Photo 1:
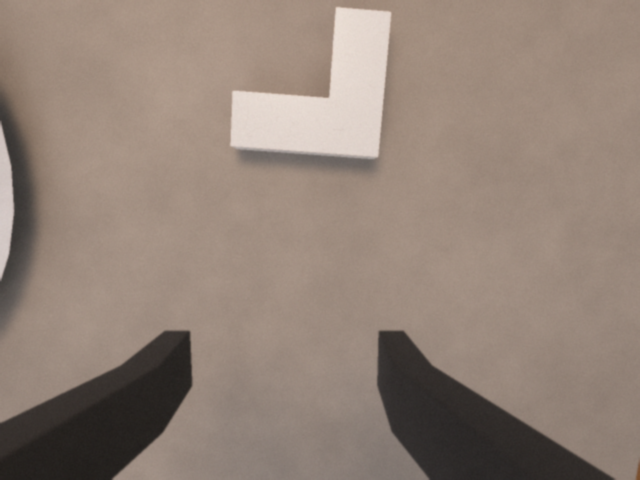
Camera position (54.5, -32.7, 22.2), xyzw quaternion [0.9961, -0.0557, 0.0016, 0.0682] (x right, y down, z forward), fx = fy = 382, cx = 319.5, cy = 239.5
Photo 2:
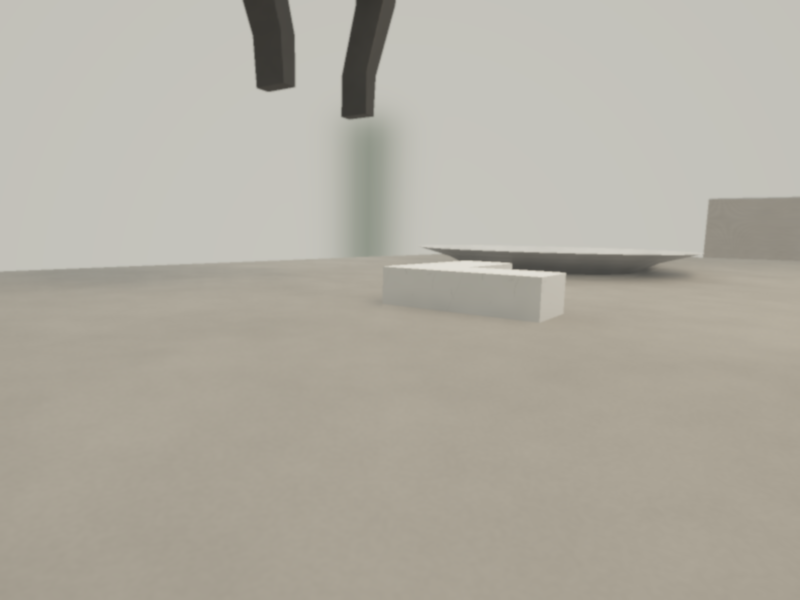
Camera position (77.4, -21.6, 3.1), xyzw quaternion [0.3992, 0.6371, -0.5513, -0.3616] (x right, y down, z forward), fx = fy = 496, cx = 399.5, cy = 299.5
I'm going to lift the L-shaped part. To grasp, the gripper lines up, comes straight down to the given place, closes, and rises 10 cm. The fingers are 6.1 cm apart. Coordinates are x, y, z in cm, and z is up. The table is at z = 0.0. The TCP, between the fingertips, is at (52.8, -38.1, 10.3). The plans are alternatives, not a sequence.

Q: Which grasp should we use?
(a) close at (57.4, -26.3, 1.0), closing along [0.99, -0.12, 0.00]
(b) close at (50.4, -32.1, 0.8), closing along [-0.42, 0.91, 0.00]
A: (a)
